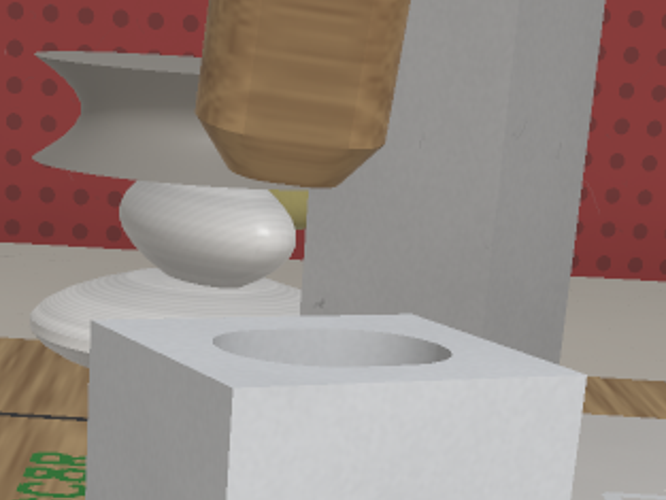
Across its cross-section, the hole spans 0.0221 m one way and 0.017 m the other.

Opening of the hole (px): [332, 346]
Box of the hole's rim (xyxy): [212, 328, 450, 367]
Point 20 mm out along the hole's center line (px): [351, 110]
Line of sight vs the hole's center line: 79.8°
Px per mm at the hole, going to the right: 11.2
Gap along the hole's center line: 1.47 cm
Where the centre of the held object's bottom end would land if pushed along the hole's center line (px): [271, 348]
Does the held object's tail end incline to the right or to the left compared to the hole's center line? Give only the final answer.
Right
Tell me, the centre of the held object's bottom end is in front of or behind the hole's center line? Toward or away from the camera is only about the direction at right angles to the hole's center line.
In front
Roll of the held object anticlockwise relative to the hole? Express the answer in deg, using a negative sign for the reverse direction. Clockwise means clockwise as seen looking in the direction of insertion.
-22.4
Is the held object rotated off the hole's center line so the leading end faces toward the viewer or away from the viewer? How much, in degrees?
8.6° away
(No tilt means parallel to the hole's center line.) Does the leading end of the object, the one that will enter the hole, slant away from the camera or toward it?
away
